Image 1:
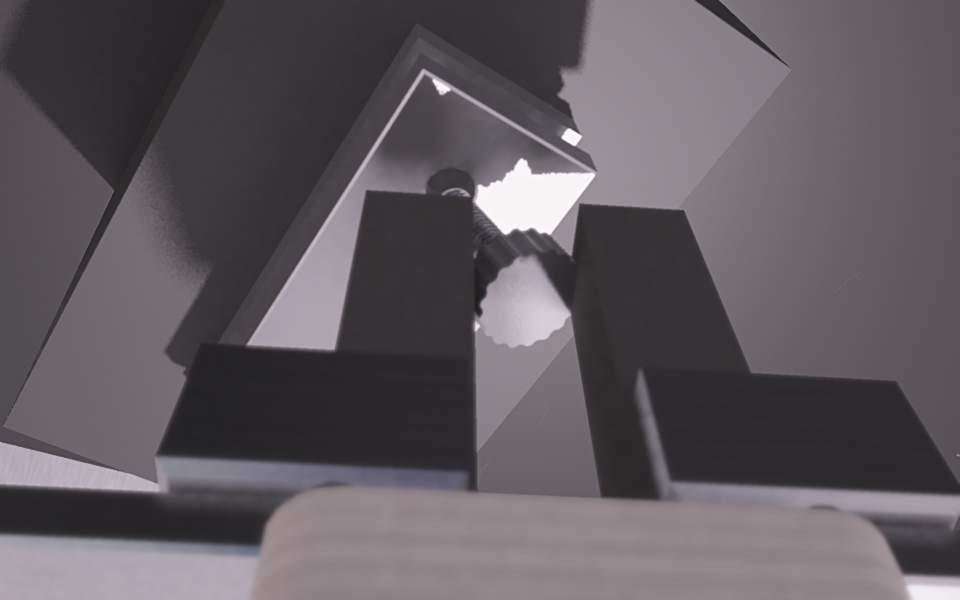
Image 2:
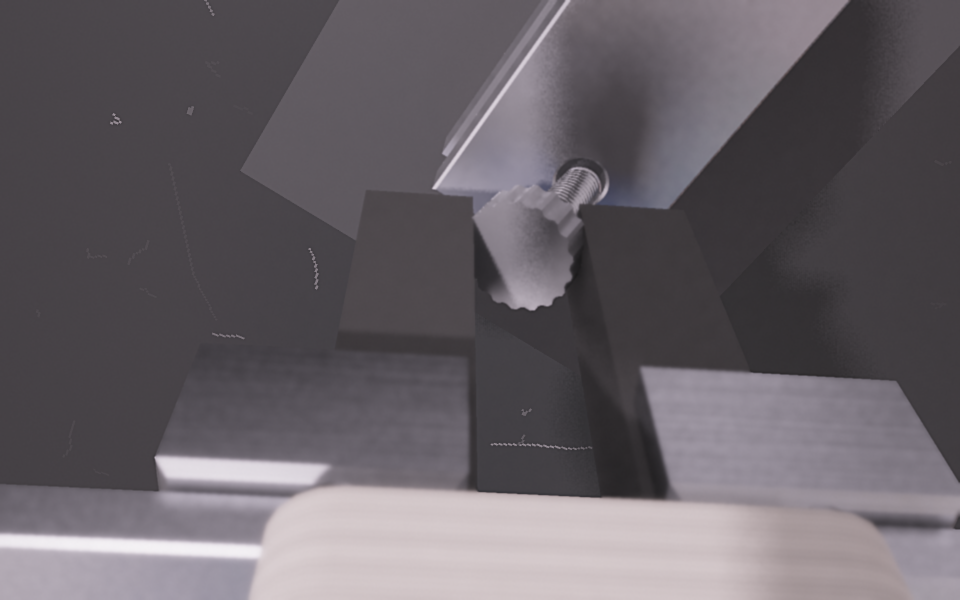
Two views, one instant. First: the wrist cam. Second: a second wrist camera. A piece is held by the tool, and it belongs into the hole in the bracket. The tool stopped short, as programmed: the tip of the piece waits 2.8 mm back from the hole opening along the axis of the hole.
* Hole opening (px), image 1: (450, 192)
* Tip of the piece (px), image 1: (451, 205)
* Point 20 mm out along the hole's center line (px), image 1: (462, 262)
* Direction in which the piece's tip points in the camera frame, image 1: [-0.42, -0.53, 0.73]
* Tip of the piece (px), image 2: (581, 186)
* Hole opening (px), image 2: (580, 182)
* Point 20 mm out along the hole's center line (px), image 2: (582, 248)
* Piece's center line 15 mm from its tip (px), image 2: (545, 225)
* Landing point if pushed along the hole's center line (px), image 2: (581, 177)
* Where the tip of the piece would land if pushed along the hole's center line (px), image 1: (450, 196)
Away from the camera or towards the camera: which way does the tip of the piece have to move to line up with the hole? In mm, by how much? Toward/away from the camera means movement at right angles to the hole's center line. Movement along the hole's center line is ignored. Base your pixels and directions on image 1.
0.7 mm towards
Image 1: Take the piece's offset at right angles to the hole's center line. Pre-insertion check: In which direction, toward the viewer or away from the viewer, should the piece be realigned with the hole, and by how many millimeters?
Toward the viewer, 0.7 mm
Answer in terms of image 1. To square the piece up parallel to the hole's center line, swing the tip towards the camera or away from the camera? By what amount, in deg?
6° away
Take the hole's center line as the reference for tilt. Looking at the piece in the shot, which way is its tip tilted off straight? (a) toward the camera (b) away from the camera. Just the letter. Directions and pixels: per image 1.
a
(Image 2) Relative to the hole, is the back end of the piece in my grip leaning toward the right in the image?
No
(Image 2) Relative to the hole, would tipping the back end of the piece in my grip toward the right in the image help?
Yes
